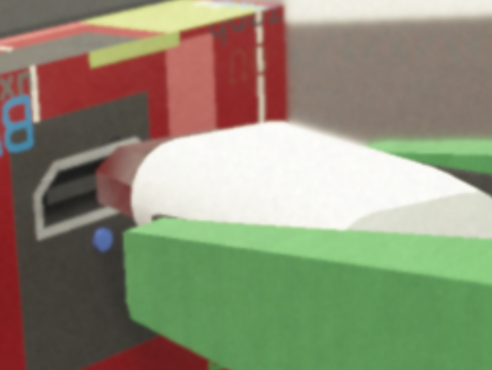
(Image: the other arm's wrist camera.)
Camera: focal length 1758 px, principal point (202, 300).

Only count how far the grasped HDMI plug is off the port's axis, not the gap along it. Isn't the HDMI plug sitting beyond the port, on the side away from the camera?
No
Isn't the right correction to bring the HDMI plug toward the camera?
No
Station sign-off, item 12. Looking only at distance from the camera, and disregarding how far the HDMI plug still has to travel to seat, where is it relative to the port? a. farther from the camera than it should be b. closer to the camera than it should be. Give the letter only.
b
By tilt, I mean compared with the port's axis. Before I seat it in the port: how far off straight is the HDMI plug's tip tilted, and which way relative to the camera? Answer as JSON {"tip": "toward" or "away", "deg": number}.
{"tip": "away", "deg": 18}
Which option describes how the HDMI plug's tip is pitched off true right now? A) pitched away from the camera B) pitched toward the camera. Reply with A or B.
A
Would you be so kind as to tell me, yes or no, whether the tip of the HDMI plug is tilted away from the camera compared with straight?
Yes
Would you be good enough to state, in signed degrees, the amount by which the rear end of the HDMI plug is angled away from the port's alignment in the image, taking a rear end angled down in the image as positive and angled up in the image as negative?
+6°
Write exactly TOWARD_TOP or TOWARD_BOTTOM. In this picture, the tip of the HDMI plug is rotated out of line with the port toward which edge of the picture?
TOWARD_TOP
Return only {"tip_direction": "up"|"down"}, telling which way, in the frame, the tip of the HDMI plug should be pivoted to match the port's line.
{"tip_direction": "down"}
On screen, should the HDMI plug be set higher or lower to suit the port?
lower
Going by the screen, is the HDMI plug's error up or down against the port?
The error is up on the screen.
